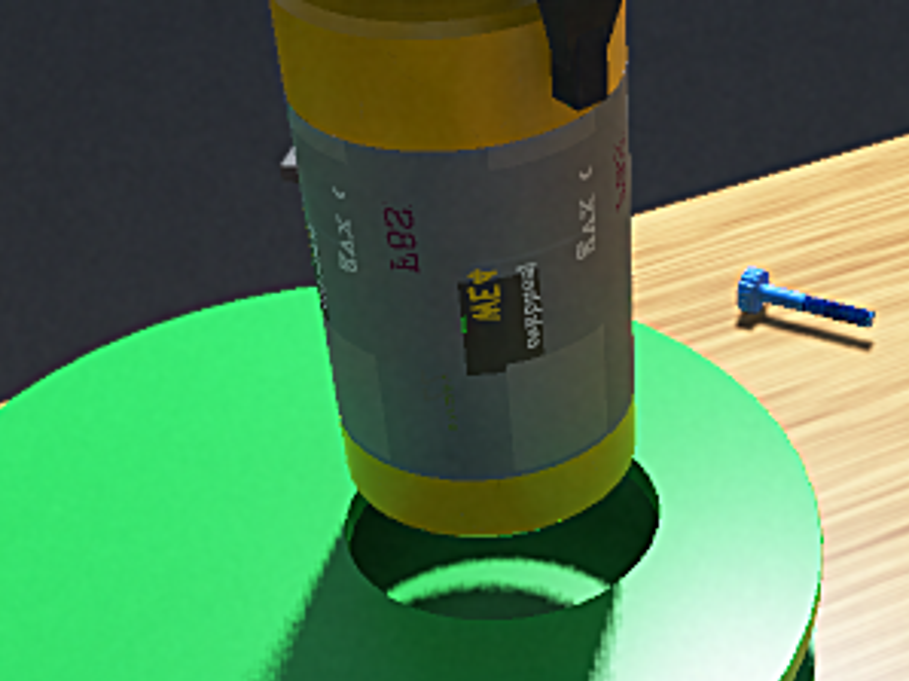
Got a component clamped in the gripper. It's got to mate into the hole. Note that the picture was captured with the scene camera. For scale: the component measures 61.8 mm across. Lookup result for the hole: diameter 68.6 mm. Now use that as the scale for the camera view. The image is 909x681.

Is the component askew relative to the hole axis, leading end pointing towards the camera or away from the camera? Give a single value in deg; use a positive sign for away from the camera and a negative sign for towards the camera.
0.0
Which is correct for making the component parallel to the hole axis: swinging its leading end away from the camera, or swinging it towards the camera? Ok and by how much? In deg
0.0°
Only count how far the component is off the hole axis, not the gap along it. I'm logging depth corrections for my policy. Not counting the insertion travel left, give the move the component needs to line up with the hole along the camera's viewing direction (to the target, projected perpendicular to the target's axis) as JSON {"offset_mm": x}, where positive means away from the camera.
{"offset_mm": -6}
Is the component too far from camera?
Yes
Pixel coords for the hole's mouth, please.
[502, 514]
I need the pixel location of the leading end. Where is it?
[491, 451]
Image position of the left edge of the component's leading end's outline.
[357, 464]
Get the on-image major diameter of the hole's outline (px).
315
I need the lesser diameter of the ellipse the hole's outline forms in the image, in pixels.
197
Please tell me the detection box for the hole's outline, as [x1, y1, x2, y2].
[345, 420, 660, 620]
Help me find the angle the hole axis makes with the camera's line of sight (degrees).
51.6
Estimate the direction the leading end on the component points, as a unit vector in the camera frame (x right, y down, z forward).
[0.06, 0.70, 0.71]
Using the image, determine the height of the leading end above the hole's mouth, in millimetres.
13
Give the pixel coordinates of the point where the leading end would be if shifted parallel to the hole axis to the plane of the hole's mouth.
[496, 498]
